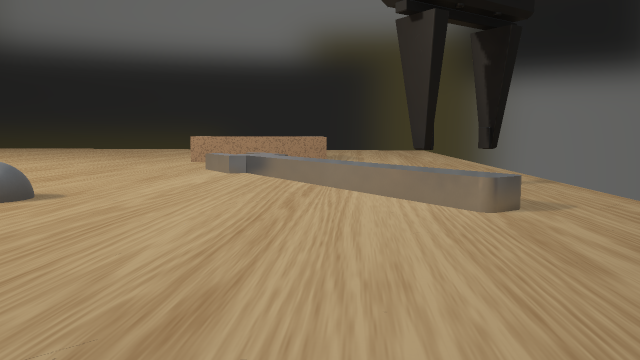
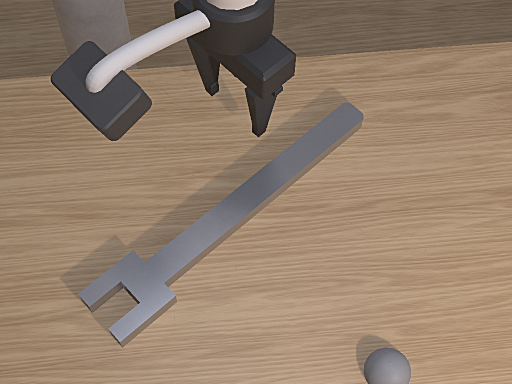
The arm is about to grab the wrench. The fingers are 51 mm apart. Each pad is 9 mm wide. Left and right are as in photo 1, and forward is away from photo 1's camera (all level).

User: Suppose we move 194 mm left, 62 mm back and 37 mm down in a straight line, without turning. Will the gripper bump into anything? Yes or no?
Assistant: Yes
